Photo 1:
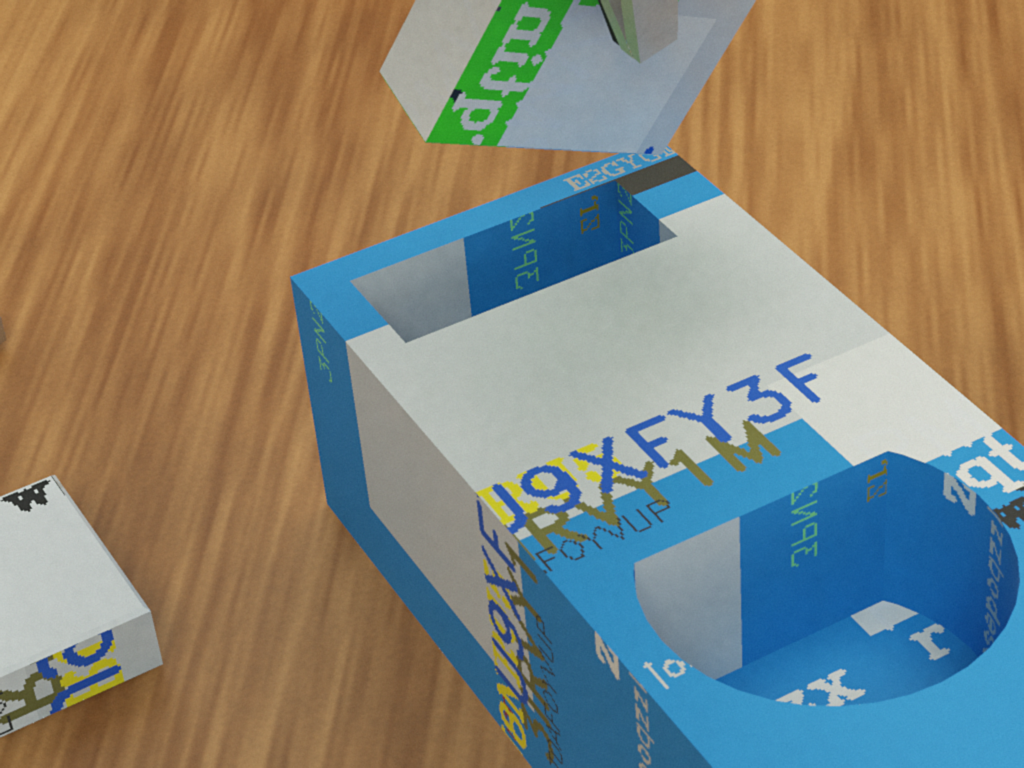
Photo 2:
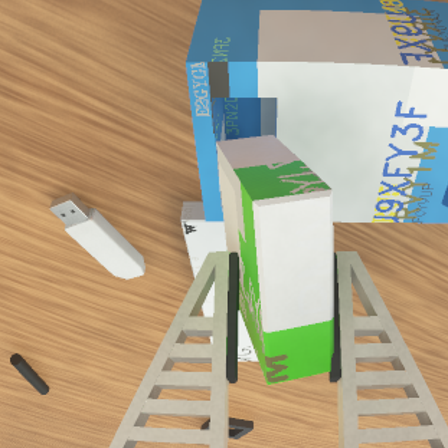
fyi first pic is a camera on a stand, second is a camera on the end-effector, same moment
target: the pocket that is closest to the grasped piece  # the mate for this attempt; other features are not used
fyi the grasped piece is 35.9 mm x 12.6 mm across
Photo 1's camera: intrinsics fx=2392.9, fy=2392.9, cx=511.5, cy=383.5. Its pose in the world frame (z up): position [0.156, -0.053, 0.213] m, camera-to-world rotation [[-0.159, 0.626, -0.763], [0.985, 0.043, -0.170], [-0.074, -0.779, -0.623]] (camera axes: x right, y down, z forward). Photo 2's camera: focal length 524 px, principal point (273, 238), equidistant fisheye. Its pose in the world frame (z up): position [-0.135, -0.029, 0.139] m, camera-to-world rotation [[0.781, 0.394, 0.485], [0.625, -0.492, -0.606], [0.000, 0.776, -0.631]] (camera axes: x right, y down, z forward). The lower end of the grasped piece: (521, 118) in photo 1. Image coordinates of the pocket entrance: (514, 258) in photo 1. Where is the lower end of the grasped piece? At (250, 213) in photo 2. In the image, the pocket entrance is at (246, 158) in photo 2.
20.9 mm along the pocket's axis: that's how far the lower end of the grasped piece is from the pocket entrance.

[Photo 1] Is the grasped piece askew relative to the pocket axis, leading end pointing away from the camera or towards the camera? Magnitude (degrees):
2° away

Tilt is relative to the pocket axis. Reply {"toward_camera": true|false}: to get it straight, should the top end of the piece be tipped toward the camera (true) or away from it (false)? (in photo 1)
{"toward_camera": false}

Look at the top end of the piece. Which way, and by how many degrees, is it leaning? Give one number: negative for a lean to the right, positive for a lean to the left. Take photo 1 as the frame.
-30°

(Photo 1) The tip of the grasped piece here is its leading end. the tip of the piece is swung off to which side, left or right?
left

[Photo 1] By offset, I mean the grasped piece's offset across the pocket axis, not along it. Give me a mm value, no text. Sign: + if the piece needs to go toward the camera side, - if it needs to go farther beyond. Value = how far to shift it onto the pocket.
-0.6

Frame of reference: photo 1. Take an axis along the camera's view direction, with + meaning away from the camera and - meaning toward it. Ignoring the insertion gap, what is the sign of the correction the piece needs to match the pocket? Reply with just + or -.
+

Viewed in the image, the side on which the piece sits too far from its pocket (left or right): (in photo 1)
Right

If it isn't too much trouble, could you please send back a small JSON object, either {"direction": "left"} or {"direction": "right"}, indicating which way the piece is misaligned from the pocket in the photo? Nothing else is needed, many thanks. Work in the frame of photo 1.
{"direction": "right"}
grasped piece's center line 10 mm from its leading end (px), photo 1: (558, 53)
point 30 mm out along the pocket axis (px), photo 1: (495, 51)
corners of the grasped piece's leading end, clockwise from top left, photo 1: (384, 80), (609, 96), (651, 154), (425, 142)
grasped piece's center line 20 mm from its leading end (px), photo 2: (271, 250)
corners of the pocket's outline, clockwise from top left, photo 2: (211, 97), (277, 97), (275, 208), (221, 208)
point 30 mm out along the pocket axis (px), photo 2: (241, 249)
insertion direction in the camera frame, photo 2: [0.00, -0.78, 0.63]
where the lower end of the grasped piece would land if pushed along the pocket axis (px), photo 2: (252, 152)
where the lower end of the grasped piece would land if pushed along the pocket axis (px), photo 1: (533, 259)

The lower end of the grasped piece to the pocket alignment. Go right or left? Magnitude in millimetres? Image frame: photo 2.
1.5 mm left
